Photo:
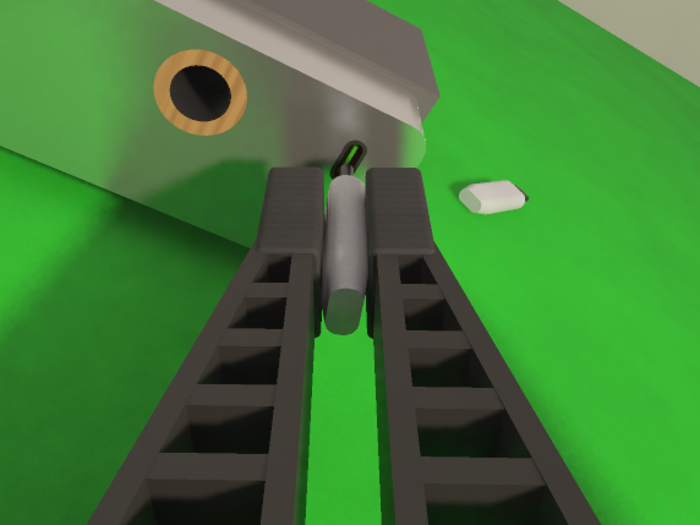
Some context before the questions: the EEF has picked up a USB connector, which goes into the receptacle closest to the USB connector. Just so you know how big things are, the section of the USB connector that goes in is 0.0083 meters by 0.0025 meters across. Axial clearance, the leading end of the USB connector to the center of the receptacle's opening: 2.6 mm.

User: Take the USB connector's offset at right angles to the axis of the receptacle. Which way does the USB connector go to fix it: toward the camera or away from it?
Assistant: Toward the camera, 3 mm.
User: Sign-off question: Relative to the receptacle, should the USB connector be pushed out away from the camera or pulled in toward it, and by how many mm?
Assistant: In toward the camera, 3 mm
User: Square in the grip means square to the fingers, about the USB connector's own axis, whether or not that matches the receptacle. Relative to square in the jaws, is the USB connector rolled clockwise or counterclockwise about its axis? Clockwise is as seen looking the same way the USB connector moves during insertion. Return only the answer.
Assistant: clockwise
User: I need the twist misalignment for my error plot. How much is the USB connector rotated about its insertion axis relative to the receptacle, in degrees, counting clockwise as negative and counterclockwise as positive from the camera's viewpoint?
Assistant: 19.7°
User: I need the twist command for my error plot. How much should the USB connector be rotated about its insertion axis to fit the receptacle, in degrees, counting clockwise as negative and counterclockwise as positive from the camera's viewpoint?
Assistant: -19.7°
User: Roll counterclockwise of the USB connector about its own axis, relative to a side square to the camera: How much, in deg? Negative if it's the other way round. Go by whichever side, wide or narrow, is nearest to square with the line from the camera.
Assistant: -8.2
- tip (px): (344, 181)
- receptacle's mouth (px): (348, 162)
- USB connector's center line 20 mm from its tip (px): (344, 243)
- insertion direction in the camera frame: [0.02, -0.55, 0.84]
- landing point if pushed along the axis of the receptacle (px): (344, 174)
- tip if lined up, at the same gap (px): (348, 168)
